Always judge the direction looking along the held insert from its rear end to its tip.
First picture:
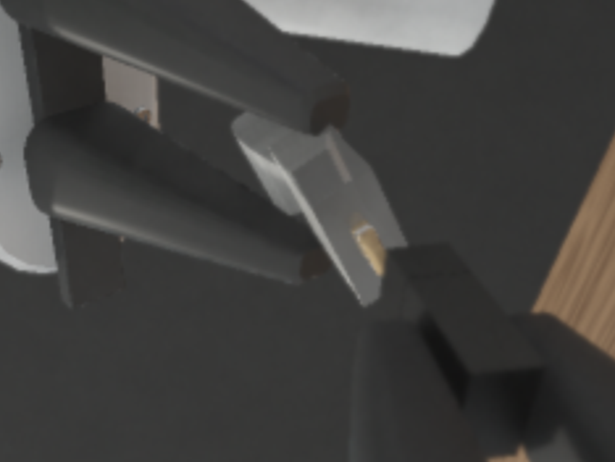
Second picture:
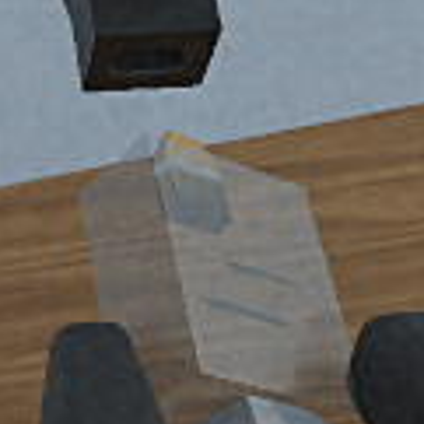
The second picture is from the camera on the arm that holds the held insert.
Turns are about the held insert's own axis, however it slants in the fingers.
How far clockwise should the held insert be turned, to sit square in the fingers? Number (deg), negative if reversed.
-29
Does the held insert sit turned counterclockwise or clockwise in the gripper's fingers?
clockwise
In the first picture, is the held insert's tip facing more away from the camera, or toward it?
toward
